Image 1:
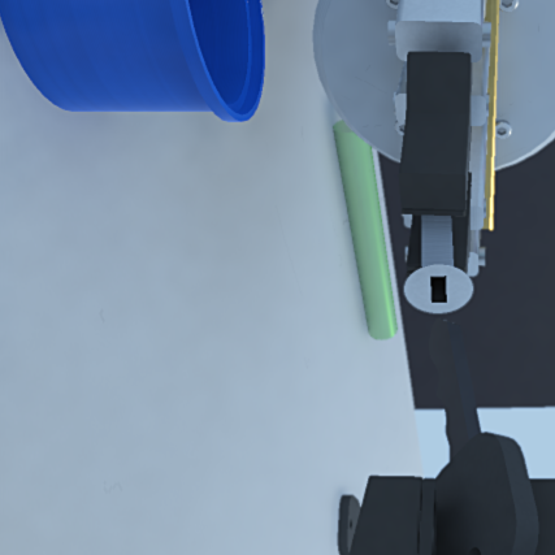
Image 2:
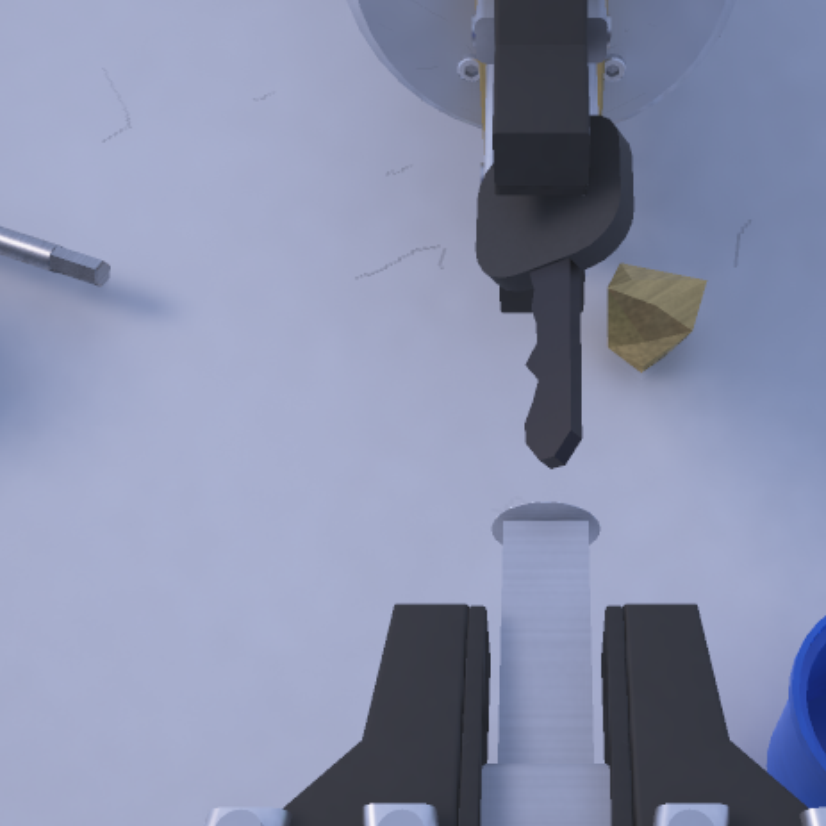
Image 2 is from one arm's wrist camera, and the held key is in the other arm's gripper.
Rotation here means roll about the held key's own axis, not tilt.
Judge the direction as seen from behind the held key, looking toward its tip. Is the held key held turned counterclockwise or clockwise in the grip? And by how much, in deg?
clockwise, 31 deg
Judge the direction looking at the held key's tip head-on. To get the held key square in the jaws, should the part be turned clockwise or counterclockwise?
clockwise
